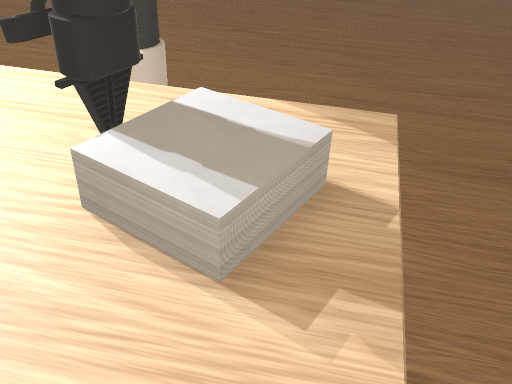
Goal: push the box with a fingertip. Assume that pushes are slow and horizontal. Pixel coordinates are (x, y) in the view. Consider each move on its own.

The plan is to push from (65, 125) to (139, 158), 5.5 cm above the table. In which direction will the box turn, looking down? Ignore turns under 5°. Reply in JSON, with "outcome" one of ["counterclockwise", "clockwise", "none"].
{"outcome": "counterclockwise"}

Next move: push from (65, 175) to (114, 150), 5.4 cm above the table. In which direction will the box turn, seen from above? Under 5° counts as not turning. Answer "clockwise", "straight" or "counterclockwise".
clockwise

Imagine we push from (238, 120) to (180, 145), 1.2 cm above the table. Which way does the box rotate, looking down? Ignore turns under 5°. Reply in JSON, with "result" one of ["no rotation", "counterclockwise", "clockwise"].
{"result": "counterclockwise"}

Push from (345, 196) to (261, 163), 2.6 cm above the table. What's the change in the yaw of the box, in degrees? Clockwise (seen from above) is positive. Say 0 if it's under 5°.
-11

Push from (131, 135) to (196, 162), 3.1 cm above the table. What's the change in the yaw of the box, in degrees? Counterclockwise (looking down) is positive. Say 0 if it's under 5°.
0

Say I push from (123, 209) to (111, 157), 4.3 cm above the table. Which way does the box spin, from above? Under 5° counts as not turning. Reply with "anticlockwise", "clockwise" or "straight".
clockwise
